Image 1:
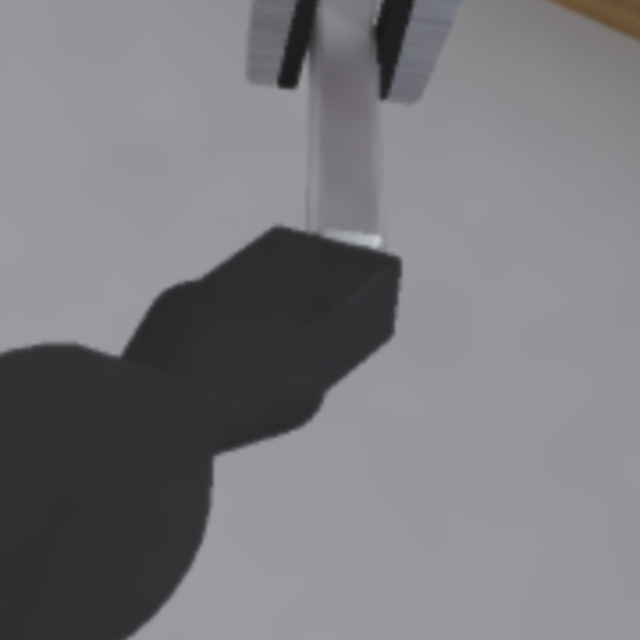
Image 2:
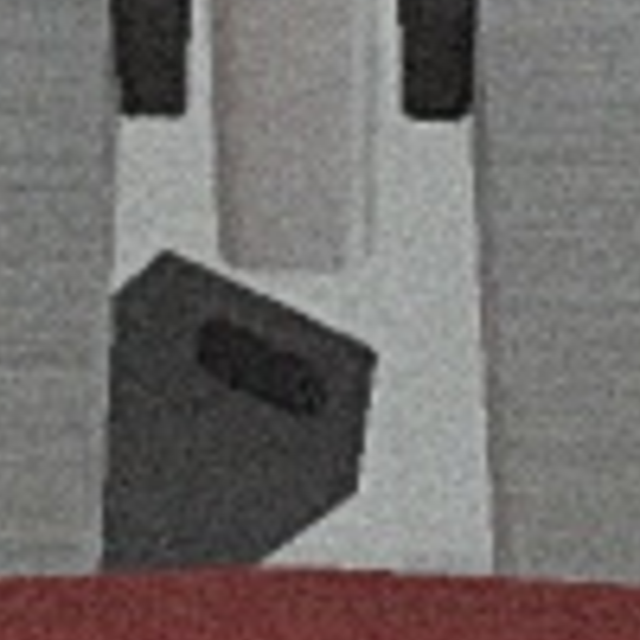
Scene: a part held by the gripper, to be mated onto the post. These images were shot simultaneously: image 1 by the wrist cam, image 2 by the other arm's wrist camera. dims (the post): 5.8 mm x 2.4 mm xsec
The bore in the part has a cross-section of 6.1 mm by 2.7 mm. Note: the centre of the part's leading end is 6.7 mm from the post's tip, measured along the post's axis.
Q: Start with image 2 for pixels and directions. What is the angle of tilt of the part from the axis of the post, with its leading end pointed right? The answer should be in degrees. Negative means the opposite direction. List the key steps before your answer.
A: Leading end at (261, 368)
10 mm back along its center line: (137, 467)
If it were straight, that would be at (263, 480)
The difference has a component of 125.2 px left
At about 24.66 px/mm, that's 125.2 / 24.66 = 5.1 mm
Its back end leans asin(5.1 / 10) = 31° that way, so its leading end points right
Answer: 31

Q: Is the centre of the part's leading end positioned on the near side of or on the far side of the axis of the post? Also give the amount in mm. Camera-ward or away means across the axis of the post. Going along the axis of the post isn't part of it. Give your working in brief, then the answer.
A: Image 2: leading end at (261, 368), post at (295, 250)
Image 1: leading end at (334, 280), post at (346, 250)
Let g be the gap along the axis, d the offset away from image 2's camera, and s the offset to the right in image 2
s ≈ -1.3 mm
In image 2 it looks 4.4 mm out along the axis: 0.46 g - 0.89 d - 0.01 s = 4.4
In image 1 it looks 2.1 mm out along the axis: 0.54 g + 0.81 d + 0.23 s = 2.1
Solving: g = 6.7 mm, d = -1.5 mm
Answer: near side, 1.5 mm

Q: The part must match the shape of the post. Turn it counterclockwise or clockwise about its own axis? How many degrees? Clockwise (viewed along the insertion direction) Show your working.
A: Across its leading end, its midline runs from (149, 316) to (371, 420)
Matched to the post, that would run from (147, 337) to (372, 399)
So it's rolled about 10° counterclockwise
Answer: clockwise, 10 degrees

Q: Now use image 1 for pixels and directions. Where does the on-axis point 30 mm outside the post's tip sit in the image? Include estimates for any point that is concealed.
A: (352, 506)

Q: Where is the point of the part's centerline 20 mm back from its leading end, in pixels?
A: (179, 398)

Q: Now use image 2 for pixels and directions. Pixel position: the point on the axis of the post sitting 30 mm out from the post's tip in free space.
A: (296, 578)

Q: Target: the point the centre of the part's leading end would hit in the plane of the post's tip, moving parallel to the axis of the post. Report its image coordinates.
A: (259, 287)

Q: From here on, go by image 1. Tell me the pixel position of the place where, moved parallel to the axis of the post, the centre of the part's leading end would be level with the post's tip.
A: (333, 230)
